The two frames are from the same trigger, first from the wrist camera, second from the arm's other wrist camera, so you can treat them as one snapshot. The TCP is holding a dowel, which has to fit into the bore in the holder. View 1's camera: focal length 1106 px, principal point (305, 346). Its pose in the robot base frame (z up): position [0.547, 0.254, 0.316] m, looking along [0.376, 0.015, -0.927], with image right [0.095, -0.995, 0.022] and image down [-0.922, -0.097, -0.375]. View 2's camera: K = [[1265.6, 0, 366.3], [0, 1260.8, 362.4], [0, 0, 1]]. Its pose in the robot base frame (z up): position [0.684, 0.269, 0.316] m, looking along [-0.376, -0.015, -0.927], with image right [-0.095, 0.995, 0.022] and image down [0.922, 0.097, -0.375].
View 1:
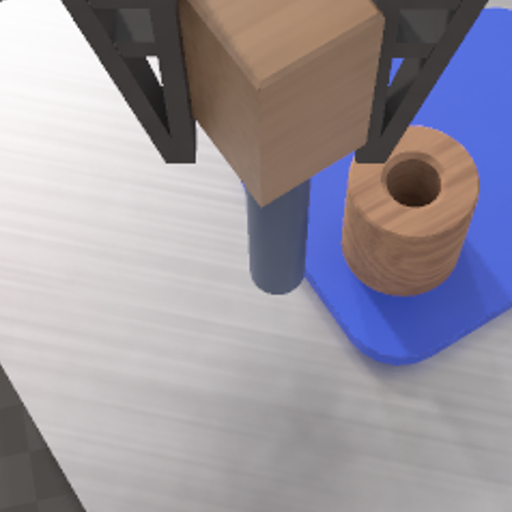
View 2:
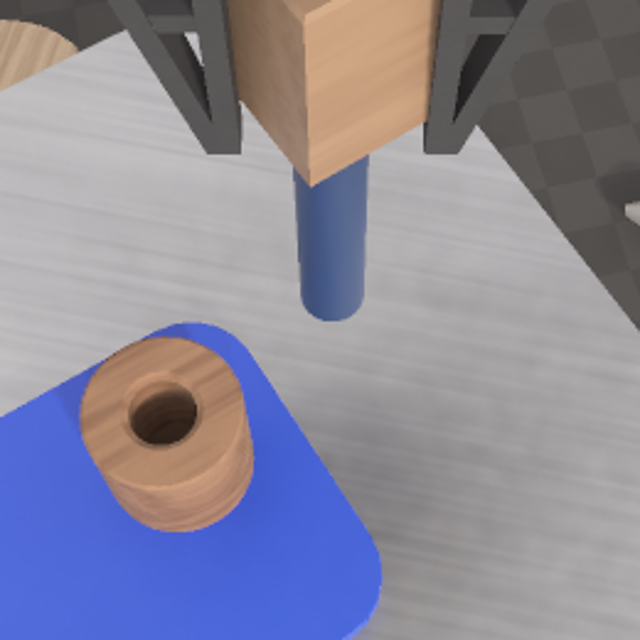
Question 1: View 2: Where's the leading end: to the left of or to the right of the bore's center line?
Right
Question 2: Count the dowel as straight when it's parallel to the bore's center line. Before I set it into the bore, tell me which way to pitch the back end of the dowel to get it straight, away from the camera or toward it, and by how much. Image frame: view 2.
Toward the camera by 3°
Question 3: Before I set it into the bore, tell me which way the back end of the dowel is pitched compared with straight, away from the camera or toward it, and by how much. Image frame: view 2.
Away from the camera by 3°
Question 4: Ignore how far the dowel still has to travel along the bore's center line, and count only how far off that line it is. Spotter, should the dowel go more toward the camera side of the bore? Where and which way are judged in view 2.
Yes
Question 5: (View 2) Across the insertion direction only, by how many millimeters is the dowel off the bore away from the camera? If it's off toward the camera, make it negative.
+11.5 mm
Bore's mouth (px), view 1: (414, 180)
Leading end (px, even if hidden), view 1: (277, 270)
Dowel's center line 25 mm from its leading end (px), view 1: (277, 191)
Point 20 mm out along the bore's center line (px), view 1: (431, 103)
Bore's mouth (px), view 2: (161, 410)
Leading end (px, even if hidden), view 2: (332, 295)
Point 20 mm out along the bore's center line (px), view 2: (137, 347)
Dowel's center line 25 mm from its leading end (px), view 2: (330, 187)
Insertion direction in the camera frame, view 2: [-0.02, 0.38, 0.93]
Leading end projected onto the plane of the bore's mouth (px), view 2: (332, 296)
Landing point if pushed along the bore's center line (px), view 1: (277, 271)
